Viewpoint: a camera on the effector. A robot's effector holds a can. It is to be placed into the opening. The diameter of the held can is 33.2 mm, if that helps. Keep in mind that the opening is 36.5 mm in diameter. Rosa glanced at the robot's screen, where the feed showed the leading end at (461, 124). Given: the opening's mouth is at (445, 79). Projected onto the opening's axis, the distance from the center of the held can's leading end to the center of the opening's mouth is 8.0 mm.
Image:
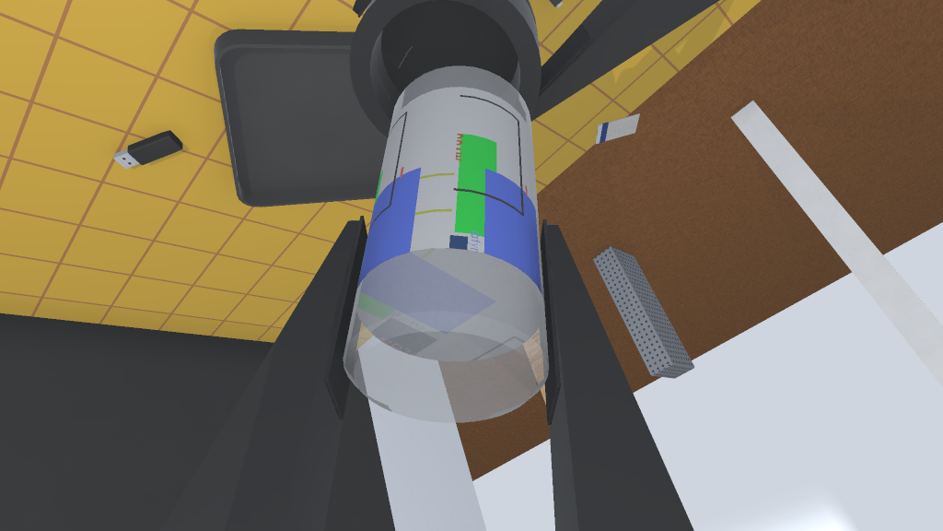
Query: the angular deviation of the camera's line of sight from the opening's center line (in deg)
24 degrees
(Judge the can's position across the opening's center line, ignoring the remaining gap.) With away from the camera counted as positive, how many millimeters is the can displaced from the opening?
6.9 mm
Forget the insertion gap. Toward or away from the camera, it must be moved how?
Toward the camera
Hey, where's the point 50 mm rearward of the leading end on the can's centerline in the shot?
(451, 286)
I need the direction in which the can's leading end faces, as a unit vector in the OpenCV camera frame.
[0.03, -0.76, 0.65]
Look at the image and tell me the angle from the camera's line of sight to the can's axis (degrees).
35 degrees
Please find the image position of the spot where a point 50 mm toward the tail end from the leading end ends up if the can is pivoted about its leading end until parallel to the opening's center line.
(445, 264)
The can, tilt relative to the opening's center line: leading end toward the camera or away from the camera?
toward
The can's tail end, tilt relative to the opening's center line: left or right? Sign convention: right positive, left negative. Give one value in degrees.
2
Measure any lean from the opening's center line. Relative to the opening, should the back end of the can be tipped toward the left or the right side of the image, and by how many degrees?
Toward the left side, 2 degrees
